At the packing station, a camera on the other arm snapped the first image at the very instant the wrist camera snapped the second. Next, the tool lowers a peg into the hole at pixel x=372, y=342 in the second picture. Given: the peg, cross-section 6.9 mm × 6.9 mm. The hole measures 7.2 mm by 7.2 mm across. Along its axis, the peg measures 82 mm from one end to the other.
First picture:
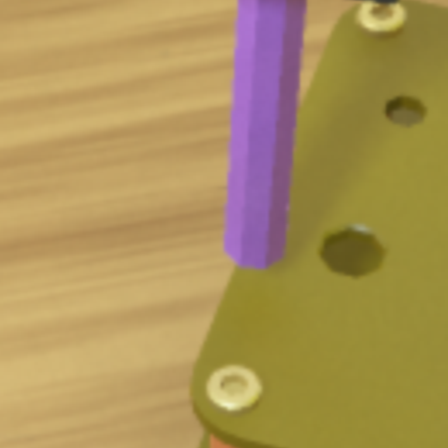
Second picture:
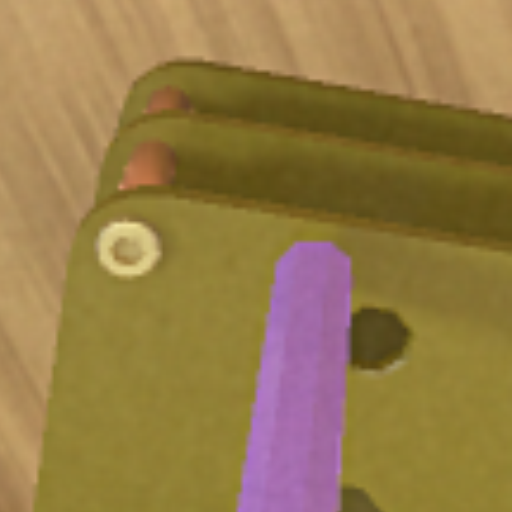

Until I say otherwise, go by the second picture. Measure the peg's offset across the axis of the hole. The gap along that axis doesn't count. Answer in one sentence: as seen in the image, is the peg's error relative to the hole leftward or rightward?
Its error is leftward.
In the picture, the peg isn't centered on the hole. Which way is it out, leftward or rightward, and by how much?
Leftward, 5.5 mm
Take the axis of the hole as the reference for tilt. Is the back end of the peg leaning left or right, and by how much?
Left, 2°
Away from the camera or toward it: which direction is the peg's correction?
Away from the camera.
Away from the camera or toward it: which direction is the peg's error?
Toward the camera.
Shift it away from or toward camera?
Away
